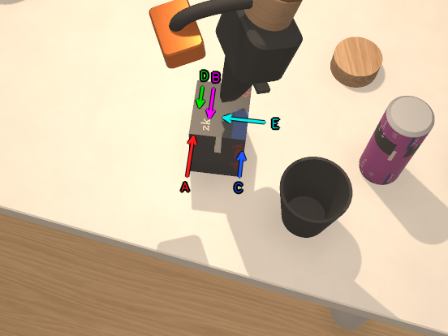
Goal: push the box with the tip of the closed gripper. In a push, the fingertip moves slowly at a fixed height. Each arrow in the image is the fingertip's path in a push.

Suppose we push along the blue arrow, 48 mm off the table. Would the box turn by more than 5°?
Yes
